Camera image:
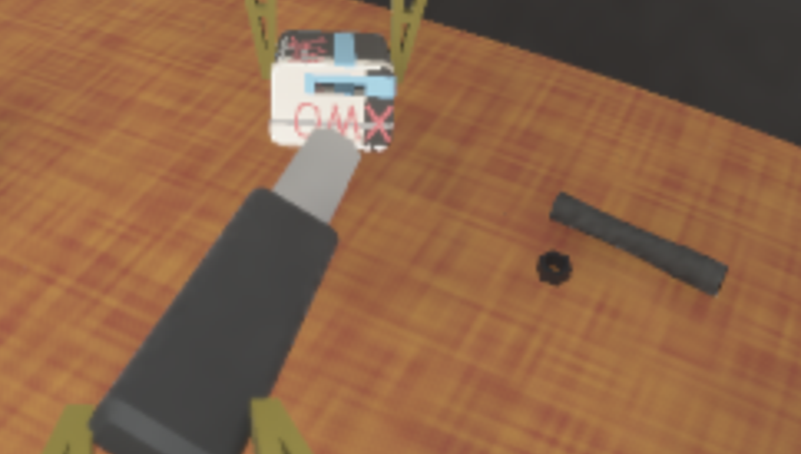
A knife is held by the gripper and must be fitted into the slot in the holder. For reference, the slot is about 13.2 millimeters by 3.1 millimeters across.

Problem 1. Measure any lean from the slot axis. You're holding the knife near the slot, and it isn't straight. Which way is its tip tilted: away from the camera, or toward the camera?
away
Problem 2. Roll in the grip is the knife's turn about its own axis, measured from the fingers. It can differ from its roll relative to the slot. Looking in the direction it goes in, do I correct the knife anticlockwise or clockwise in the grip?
anticlockwise
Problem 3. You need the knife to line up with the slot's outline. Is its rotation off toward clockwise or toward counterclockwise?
It's off toward clockwise.
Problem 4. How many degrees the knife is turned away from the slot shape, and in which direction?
27° clockwise
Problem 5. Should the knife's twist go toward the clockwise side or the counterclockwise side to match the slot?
counterclockwise
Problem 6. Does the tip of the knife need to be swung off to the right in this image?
No.
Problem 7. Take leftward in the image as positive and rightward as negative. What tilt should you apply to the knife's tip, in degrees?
10°
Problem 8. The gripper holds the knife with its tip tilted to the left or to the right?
The tip is tilted to the right.
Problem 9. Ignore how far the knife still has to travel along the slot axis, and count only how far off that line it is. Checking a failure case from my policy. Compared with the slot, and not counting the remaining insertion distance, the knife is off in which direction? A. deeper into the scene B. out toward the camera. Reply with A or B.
A
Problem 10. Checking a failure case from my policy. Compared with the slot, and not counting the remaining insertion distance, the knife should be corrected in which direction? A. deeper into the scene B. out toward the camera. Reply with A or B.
B
